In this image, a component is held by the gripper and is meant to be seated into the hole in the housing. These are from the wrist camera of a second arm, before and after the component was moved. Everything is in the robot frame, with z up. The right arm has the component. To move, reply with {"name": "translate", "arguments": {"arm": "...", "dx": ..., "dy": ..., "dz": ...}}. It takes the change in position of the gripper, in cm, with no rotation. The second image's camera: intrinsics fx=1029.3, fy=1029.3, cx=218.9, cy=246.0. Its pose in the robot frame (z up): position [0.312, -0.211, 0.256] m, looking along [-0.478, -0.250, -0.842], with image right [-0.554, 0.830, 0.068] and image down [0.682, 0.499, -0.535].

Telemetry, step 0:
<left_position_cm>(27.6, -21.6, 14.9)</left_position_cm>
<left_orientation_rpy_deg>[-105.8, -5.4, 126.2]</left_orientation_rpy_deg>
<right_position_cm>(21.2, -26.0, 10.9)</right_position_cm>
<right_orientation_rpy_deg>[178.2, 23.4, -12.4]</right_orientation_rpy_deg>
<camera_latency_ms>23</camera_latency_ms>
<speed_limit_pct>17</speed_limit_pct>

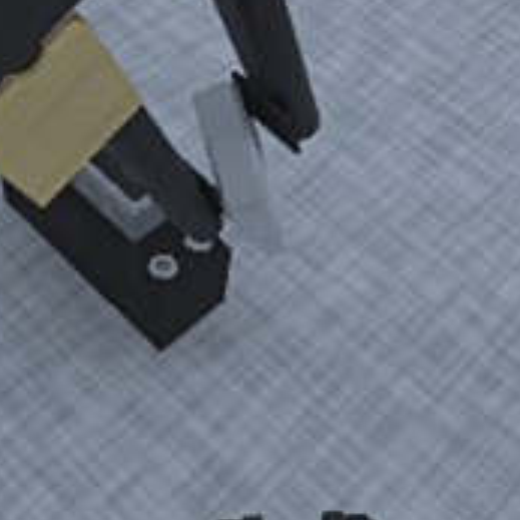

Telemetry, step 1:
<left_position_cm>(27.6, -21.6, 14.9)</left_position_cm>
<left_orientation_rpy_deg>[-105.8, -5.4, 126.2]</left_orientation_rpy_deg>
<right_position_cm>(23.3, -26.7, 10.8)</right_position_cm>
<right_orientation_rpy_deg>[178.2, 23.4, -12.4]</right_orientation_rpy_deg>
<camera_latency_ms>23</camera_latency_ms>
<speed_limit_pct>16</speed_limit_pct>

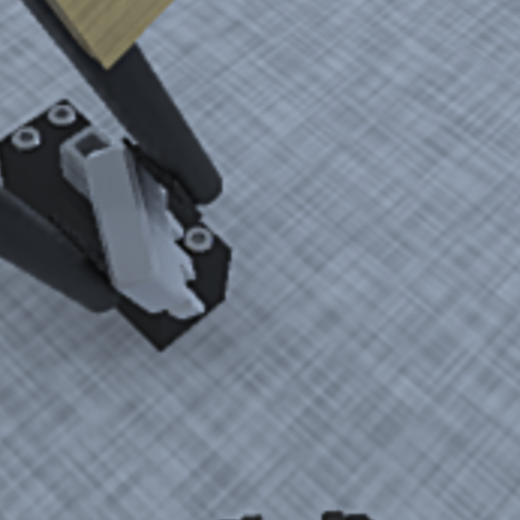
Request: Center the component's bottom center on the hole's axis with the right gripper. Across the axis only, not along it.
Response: {"name": "translate", "arguments": {"arm": "right", "dx": -1.6, "dy": -2.9, "dz": 0.0}}

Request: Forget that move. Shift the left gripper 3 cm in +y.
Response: {"name": "translate", "arguments": {"arm": "left", "dx": 0.0, "dy": 3.0, "dz": 0.0}}
